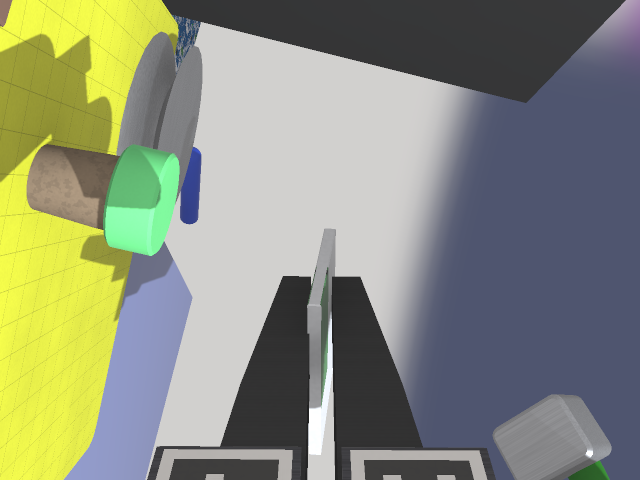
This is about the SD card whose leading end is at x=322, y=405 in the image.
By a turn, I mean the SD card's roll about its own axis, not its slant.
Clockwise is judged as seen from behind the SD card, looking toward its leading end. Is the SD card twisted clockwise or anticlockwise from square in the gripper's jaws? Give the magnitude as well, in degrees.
clockwise, 6 degrees
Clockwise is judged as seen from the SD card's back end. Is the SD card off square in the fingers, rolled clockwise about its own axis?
yes
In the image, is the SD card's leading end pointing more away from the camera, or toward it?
away
